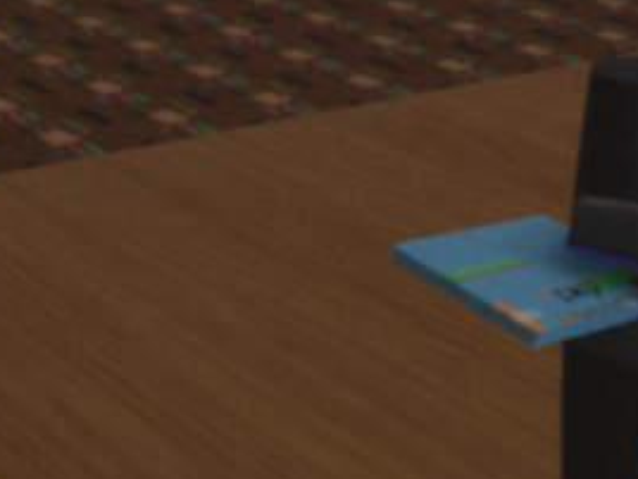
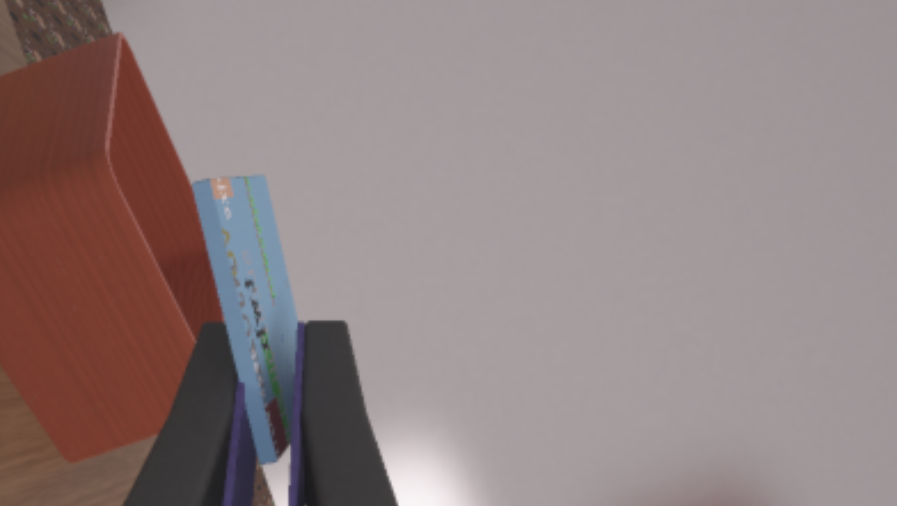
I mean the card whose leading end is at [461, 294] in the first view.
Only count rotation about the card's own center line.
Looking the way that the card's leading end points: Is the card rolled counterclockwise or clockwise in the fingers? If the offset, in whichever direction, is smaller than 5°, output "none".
Counterclockwise
